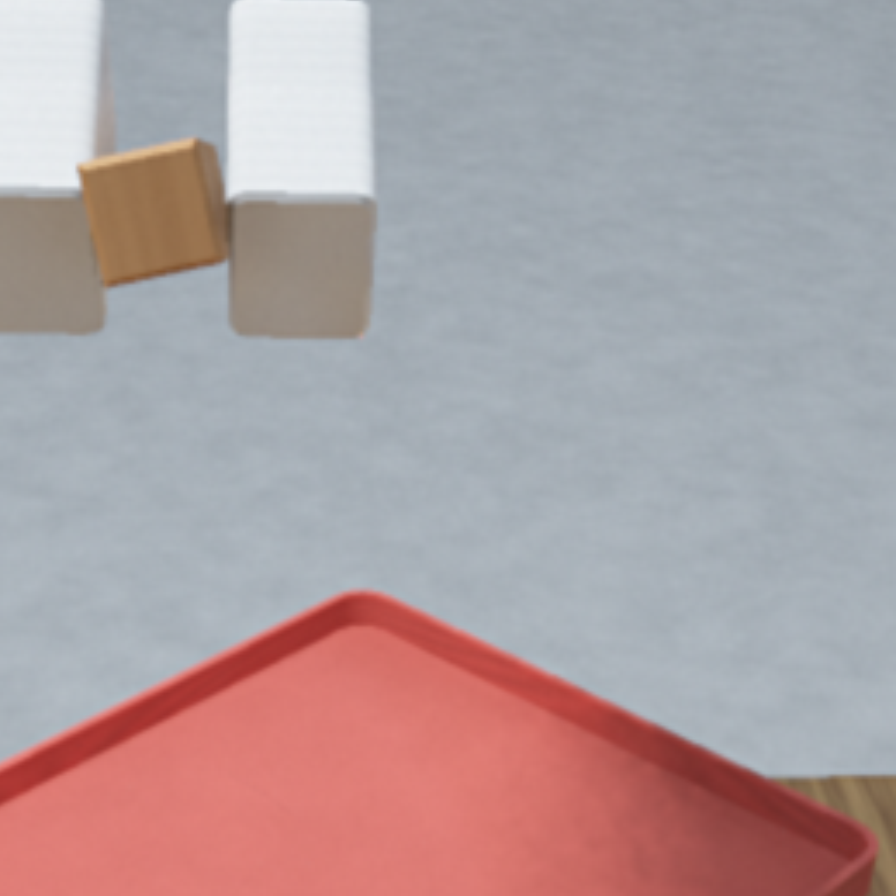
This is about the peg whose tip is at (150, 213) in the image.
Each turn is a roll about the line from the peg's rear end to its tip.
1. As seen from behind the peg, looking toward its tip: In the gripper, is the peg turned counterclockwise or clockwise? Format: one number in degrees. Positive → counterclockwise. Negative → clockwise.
-13
